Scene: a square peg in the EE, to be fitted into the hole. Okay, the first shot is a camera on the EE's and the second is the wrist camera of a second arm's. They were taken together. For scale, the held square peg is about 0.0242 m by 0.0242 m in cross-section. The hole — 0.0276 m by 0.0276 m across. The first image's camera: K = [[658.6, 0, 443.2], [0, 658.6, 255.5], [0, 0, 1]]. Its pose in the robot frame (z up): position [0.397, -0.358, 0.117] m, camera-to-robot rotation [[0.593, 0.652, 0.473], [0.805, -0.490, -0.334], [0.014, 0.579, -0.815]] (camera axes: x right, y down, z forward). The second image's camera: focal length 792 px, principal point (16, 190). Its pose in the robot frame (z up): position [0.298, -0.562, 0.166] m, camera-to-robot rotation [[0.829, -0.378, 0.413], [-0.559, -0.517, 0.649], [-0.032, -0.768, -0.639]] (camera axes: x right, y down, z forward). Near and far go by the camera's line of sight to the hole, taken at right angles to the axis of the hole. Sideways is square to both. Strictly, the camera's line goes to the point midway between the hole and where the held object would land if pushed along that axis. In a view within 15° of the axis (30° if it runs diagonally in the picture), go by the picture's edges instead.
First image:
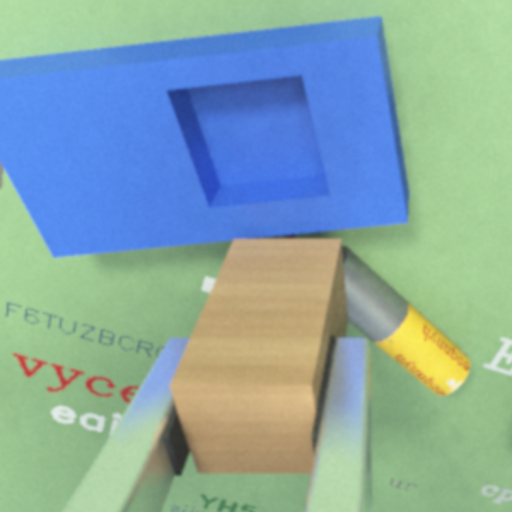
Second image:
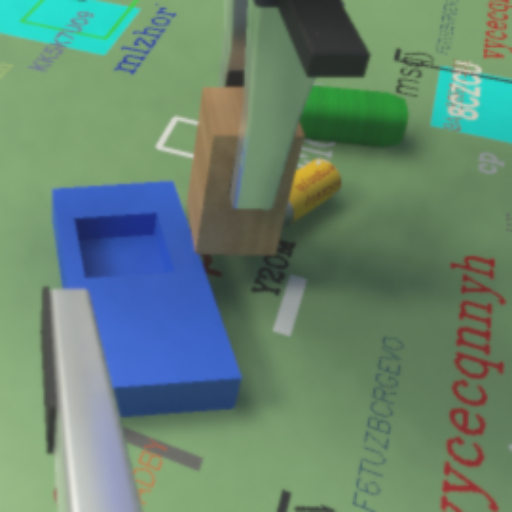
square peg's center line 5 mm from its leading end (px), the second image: (231, 216)
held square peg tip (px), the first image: (293, 281)
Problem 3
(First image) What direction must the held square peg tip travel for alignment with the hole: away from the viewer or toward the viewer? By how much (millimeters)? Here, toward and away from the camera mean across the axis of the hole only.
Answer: toward, 28.9 mm
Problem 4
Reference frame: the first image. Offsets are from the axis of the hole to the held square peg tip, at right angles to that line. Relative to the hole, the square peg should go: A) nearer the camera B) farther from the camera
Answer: A
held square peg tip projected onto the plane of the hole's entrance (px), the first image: (295, 274)
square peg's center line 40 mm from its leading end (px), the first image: (257, 411)
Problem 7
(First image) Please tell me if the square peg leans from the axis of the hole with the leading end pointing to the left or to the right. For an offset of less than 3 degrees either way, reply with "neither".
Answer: neither
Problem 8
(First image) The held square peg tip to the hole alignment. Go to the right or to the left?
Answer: left
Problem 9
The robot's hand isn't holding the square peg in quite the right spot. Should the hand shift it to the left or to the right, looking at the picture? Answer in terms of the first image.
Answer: It should shift it to the left.
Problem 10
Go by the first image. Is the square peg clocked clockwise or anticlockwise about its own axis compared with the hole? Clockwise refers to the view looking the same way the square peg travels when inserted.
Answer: clockwise
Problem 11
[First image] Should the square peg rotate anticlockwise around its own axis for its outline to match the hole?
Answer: yes
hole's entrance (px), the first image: (252, 145)
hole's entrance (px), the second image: (122, 244)
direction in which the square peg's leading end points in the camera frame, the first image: [-0.01, -0.58, 0.82]
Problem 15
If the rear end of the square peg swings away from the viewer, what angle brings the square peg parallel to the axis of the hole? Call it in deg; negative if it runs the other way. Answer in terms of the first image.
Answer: 0
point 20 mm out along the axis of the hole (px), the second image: (126, 196)
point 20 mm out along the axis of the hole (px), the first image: (228, 193)
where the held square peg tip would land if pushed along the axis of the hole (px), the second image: (228, 234)
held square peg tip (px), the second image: (229, 228)
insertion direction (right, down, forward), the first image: [-0.01, -0.58, 0.82]
